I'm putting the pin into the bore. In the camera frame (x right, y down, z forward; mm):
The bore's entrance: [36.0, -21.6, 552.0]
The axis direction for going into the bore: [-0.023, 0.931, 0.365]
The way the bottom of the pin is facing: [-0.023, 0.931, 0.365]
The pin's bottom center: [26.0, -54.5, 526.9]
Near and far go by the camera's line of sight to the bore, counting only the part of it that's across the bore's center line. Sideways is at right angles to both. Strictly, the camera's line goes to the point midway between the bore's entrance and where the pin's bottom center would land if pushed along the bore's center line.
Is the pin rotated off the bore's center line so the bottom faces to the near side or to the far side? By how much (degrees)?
0°

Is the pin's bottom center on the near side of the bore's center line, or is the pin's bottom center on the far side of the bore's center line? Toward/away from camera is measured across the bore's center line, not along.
Near side

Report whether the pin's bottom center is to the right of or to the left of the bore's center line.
Left

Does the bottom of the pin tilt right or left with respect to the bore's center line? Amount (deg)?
0°
